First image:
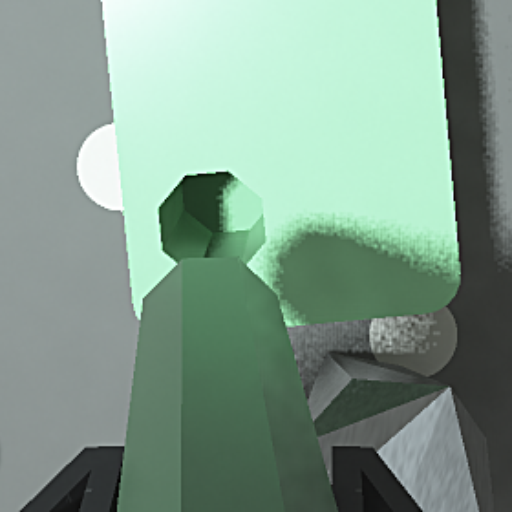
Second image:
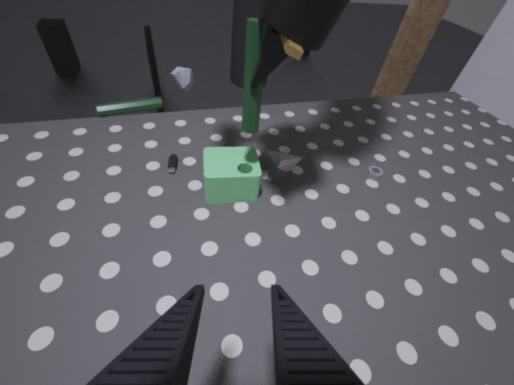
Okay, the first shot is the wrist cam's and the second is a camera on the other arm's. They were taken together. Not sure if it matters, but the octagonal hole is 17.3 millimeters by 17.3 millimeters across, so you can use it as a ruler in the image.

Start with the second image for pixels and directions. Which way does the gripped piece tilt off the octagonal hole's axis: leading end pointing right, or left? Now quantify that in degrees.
1° right
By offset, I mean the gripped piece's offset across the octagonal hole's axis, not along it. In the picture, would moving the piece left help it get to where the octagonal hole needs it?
Yes
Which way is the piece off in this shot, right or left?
It's off to the right.
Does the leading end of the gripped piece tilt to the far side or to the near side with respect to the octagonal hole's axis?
Near side
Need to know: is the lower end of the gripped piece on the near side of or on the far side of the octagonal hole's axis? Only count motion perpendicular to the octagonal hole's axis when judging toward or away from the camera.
Far side
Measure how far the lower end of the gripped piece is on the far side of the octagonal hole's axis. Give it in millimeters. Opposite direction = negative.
4.2
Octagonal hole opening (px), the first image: [212, 224]
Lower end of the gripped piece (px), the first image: [210, 324]
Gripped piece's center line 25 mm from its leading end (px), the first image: [215, 389]
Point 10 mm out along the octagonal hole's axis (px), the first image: [206, 238]
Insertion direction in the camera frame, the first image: [0.00, -0.05, 1.00]
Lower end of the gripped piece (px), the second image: [249, 129]
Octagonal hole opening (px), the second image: [244, 168]
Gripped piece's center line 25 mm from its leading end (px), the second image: [251, 106]
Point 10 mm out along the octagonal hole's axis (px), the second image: [245, 161]
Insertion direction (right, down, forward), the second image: [-0.10, 0.68, 0.72]
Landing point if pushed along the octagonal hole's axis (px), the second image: [246, 165]
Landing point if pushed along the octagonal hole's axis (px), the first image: [236, 235]
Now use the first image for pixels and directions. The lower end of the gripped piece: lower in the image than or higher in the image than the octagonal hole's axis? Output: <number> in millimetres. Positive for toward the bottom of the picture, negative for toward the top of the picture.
1.8
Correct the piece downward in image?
No
